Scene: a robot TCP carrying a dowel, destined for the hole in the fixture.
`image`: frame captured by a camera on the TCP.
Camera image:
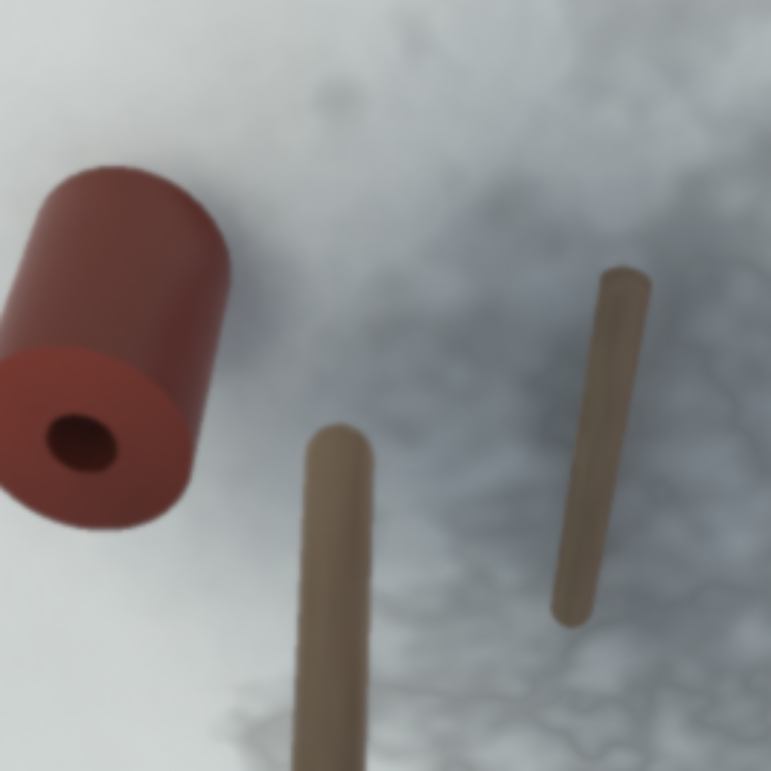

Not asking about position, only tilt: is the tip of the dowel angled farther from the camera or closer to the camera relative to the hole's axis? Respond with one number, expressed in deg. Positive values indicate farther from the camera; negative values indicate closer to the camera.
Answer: -16
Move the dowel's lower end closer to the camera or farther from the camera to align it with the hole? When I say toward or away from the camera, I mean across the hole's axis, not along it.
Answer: Farther
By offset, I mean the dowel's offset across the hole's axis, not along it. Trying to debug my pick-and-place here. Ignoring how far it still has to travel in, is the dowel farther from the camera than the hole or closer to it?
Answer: Closer
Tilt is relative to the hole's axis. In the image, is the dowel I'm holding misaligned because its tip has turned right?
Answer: No
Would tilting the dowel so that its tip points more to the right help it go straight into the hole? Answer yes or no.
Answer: yes
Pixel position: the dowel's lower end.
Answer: (340, 430)
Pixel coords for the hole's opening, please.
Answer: (82, 444)
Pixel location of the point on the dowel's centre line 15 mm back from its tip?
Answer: (334, 602)
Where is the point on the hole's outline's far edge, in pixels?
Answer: (78, 471)
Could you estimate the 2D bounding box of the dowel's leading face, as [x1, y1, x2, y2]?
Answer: [324, 420, 356, 440]
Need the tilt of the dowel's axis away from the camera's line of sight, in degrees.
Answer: 54
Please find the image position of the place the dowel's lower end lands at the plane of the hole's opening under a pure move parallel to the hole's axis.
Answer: (355, 305)
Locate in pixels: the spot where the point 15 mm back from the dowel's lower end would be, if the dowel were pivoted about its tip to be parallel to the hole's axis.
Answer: (325, 562)
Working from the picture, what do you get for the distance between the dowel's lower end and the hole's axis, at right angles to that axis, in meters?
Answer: 0.029
